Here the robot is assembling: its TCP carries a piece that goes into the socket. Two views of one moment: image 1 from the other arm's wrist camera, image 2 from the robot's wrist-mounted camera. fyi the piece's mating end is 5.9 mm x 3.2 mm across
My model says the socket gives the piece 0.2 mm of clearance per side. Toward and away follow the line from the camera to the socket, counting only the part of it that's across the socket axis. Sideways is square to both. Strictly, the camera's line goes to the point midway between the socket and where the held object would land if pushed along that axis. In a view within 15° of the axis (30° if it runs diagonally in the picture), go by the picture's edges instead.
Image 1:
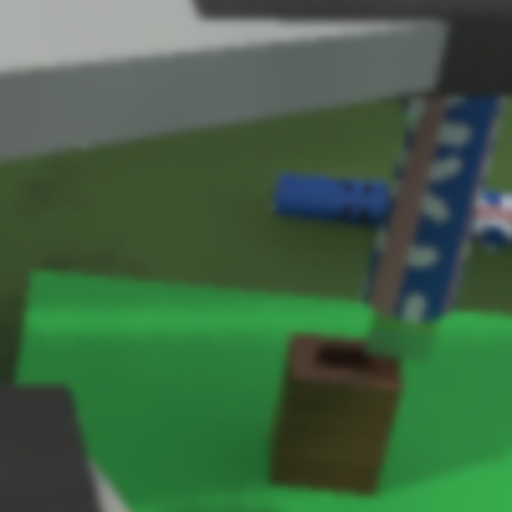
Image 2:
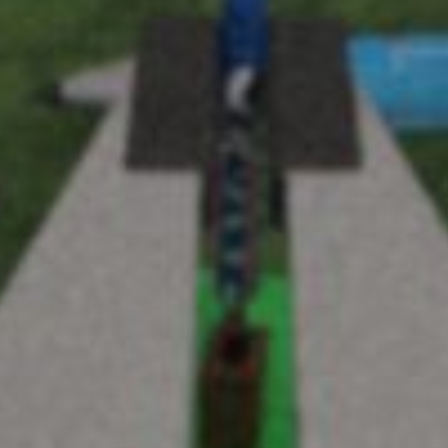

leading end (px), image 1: [395, 347]
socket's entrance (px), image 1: [346, 357]
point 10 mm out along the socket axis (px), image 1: [367, 269]
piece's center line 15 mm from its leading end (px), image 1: [430, 213]
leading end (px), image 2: [237, 316]
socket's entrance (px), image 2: [235, 347]
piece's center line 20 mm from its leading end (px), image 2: [240, 183]
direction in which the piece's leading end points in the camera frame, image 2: [-0.02, 0.86, 0.52]
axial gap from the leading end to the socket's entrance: 1.3 mm
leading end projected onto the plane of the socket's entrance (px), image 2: [237, 324]
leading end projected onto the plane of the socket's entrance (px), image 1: [392, 358]
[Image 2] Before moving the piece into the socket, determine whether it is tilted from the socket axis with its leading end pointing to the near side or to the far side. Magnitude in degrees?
0°
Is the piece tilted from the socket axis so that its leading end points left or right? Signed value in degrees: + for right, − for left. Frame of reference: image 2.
-1
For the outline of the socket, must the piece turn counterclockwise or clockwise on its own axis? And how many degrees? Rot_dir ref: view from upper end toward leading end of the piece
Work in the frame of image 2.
2° counterclockwise
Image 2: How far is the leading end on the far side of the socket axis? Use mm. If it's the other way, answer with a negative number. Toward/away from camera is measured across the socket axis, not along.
4.3
